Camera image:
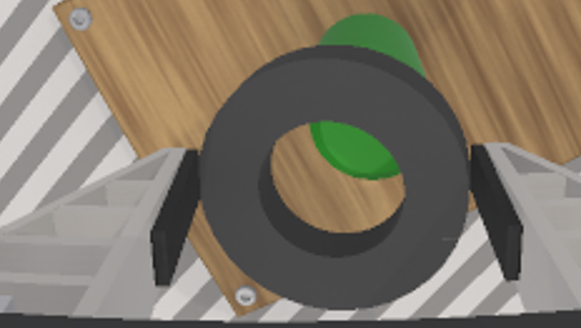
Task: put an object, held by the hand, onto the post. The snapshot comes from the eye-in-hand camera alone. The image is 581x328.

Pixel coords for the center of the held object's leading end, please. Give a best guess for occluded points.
(339, 170)

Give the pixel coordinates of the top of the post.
(374, 123)

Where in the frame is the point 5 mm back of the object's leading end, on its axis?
(335, 181)

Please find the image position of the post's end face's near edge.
(370, 72)

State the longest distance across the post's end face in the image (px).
107 px

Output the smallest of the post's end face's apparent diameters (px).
101 px

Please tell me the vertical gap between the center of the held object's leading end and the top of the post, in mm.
4 mm

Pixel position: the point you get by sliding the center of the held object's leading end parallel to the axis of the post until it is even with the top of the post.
(339, 162)

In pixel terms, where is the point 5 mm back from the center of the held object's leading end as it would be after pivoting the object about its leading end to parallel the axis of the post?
(339, 180)

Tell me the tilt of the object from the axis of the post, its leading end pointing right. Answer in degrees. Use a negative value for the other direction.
+9.4

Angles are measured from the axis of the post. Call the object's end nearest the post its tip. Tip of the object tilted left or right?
Right

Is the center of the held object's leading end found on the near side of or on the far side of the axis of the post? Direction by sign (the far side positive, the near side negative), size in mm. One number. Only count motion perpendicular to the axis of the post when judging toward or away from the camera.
+7

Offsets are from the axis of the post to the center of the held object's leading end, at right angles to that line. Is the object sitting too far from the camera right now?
Yes
